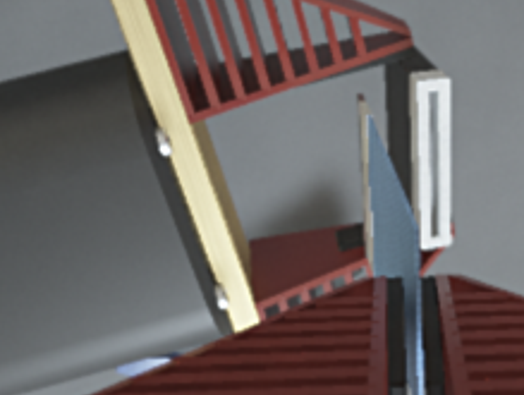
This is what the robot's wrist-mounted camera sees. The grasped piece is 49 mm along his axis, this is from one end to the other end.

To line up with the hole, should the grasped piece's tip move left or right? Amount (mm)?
16 mm right
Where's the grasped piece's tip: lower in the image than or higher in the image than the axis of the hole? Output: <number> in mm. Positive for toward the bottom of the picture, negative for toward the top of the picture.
-6
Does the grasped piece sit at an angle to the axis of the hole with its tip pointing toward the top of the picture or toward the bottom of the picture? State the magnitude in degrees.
0.6° up
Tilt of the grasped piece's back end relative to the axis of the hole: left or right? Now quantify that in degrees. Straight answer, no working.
5.6° left
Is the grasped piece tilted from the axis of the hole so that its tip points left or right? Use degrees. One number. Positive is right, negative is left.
5.6
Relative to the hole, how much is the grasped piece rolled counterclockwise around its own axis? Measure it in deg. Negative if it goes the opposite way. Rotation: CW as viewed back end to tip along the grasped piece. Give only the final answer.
0.0
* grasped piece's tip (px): (363, 174)
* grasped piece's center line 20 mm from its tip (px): (382, 226)
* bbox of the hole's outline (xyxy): [429, 90, 440, 238]
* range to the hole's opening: 18.4 cm
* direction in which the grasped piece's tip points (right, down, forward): [-0.21, -0.48, 0.85]
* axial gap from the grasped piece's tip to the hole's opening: 11 mm
